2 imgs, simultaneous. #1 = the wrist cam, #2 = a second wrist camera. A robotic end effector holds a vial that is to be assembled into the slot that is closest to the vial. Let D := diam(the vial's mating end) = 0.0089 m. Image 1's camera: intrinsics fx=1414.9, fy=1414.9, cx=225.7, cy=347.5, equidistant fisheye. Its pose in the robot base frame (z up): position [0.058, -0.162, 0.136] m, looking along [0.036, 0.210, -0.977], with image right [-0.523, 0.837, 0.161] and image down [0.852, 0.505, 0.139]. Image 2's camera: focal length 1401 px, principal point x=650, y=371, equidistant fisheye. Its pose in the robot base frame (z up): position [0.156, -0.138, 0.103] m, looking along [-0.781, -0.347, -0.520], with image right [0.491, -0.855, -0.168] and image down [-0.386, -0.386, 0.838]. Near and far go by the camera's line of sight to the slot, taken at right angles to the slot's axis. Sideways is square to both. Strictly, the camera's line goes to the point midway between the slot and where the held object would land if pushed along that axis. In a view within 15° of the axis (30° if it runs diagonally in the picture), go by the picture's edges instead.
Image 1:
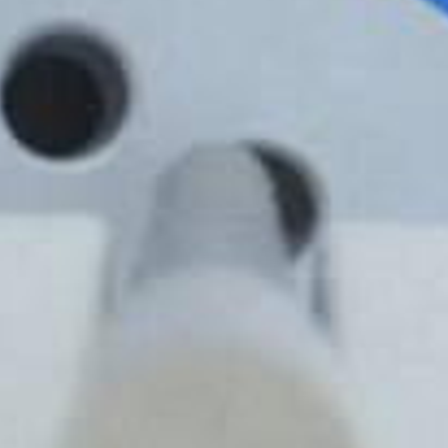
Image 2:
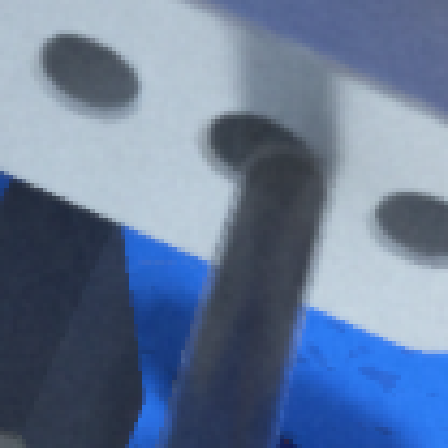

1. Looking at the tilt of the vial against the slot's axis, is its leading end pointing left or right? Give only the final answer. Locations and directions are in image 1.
right
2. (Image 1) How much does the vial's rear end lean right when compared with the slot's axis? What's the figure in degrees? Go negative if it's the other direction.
-9
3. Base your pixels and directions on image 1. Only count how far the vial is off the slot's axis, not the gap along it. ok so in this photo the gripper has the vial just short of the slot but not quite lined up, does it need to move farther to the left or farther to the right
farther to the right
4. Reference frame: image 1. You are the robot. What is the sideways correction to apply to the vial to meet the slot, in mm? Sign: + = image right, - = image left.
+3 mm
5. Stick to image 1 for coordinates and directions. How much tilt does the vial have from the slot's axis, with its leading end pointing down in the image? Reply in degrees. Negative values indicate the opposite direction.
-7
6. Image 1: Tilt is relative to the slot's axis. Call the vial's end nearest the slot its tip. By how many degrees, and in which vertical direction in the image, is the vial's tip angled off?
7° up
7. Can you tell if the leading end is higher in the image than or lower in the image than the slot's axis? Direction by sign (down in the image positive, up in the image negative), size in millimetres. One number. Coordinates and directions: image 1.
-1
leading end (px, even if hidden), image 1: x=215, y=197
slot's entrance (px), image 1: x=256, y=214
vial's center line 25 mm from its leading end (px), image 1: x=213, y=268
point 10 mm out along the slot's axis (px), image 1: x=282, y=221
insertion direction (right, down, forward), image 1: [-0.16, -0.14, 0.98]
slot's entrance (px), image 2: x=255, y=155
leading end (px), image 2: x=289, y=175
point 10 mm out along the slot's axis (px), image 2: x=218, y=241
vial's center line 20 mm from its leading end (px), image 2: x=243, y=343
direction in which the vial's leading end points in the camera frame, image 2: [0.01, -0.77, 0.64]
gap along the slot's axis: 1 mm
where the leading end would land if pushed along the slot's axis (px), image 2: x=292, y=167
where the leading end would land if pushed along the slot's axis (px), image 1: x=213, y=197
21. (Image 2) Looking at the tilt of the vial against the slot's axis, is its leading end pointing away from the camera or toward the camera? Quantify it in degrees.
11° away
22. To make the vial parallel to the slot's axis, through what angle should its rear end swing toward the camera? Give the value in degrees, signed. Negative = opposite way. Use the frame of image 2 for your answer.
-11
